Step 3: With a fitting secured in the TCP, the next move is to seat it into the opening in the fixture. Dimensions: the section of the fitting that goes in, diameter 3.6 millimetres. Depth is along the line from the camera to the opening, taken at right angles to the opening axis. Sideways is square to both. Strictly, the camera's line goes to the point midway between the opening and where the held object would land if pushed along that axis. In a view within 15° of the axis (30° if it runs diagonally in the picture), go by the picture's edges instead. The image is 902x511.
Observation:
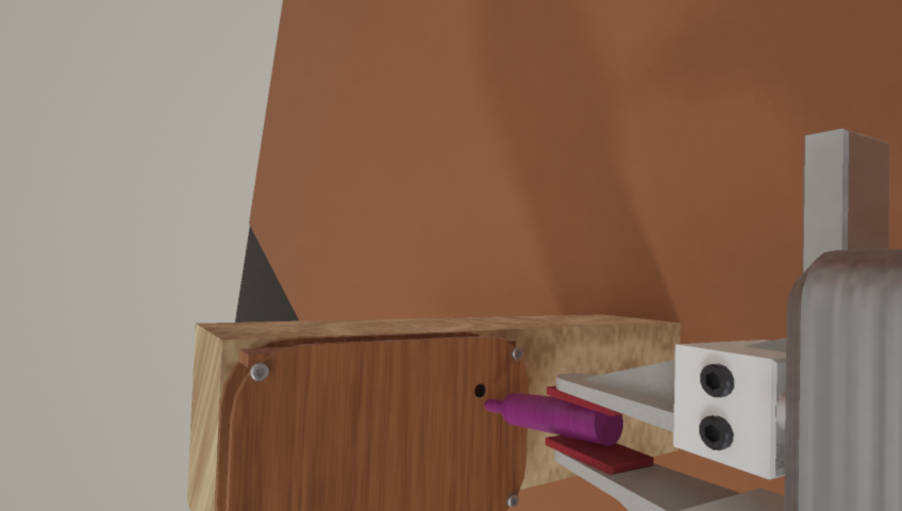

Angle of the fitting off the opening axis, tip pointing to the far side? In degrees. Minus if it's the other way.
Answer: +3
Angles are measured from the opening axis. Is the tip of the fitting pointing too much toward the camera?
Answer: No
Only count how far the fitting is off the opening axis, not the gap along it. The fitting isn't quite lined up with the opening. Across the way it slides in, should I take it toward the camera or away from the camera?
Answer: toward
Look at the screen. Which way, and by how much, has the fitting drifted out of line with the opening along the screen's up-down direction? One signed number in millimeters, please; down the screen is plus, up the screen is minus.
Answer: +3 mm
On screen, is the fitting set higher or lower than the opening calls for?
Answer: lower
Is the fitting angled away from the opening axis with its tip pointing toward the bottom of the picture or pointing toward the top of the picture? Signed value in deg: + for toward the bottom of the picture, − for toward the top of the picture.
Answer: +7
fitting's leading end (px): [486, 404]
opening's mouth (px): [480, 390]
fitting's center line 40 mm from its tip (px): [587, 420]
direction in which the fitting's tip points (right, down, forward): [-0.54, 0.14, 0.83]
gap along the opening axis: 3 mm
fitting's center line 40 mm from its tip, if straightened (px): [589, 442]
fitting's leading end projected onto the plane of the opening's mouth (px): [480, 402]
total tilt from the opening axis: 7°
